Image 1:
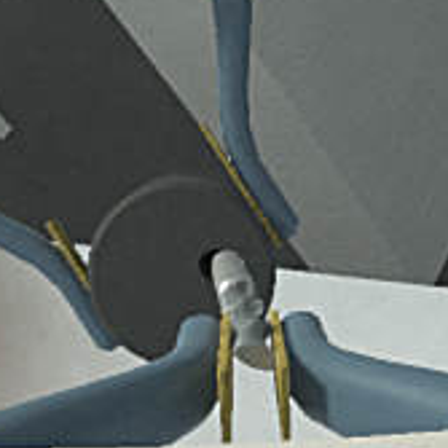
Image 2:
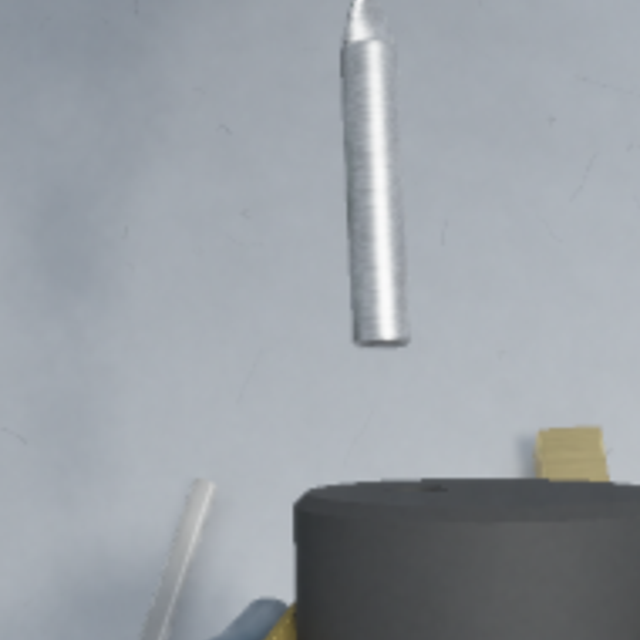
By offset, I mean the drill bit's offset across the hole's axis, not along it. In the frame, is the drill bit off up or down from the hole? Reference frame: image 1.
up

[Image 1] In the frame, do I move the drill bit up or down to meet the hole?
down

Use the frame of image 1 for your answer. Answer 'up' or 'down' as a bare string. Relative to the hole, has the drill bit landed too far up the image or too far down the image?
up

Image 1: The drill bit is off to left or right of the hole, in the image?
Right

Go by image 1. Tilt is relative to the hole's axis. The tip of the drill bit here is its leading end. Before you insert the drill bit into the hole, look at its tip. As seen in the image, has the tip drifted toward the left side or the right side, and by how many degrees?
The left side, 4 degrees

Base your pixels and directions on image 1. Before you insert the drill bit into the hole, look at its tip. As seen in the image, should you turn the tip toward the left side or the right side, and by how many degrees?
The right side, 4 degrees
